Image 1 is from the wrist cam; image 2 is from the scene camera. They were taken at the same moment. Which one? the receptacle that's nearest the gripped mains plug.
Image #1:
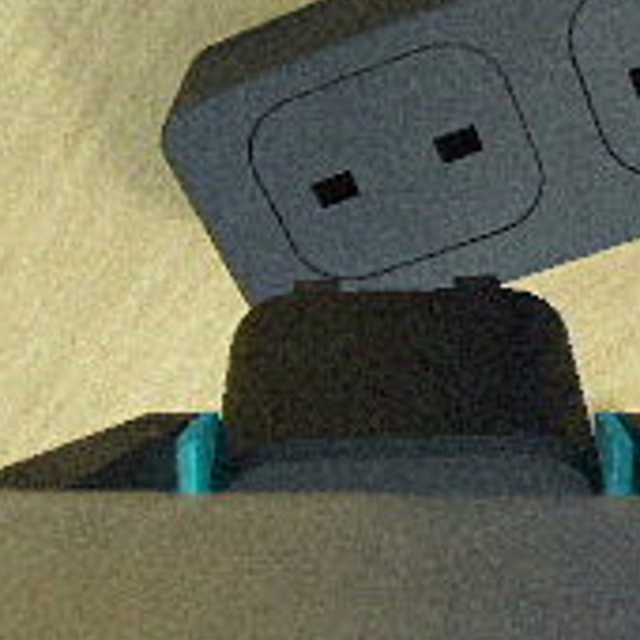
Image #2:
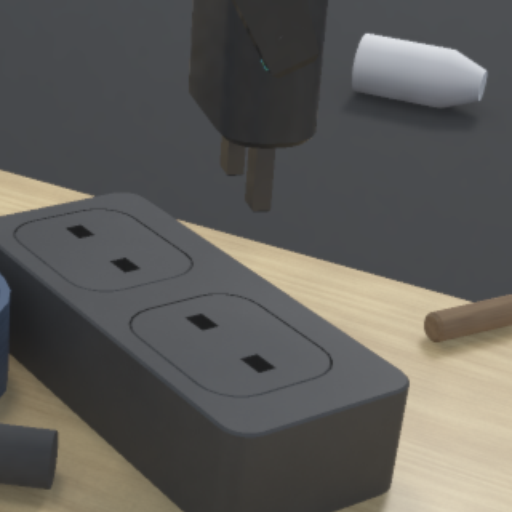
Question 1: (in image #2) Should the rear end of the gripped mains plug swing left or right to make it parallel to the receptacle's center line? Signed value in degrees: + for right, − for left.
2
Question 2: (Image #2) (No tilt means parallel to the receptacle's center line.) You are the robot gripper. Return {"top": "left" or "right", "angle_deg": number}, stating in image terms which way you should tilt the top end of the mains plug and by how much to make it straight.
{"top": "right", "angle_deg": 2}
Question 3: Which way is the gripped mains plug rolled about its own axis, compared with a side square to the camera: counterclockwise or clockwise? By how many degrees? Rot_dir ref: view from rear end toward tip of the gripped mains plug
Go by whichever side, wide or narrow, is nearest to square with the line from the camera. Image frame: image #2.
16° counterclockwise
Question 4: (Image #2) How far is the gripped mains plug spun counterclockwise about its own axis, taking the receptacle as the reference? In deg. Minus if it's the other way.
-22
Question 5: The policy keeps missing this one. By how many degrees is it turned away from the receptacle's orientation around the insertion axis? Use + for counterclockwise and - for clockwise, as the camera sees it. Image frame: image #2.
-22°
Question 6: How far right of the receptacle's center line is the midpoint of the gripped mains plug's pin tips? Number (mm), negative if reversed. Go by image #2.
-0.5
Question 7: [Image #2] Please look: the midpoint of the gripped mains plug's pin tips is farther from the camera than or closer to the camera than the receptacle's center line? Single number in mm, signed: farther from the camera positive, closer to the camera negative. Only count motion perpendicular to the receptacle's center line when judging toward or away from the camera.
0.9
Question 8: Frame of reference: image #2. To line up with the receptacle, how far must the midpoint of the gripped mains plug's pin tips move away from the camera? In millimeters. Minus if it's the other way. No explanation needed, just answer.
-0.9
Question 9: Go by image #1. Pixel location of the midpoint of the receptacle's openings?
(396, 167)
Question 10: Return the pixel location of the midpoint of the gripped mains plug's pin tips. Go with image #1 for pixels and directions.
(396, 287)
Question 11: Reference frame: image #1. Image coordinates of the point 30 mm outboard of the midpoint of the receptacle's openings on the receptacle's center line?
(391, 259)
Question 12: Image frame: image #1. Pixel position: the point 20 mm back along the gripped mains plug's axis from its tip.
(400, 368)
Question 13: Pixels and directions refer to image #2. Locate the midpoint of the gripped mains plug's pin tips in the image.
(244, 188)
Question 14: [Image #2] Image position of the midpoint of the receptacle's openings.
(229, 342)
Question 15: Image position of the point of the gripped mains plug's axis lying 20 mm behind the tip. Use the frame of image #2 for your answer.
(250, 100)
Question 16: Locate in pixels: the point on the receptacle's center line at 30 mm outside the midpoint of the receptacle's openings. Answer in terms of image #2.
(242, 224)
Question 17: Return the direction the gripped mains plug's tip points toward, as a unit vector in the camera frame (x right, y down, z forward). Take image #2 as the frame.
[-0.03, 0.88, 0.47]
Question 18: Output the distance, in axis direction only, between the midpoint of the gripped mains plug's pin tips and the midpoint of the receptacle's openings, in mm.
38.1
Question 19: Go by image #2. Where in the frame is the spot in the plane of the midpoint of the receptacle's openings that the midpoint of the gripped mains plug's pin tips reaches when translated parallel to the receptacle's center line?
(227, 340)
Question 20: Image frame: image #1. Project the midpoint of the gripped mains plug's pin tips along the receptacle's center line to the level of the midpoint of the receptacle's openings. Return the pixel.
(402, 166)
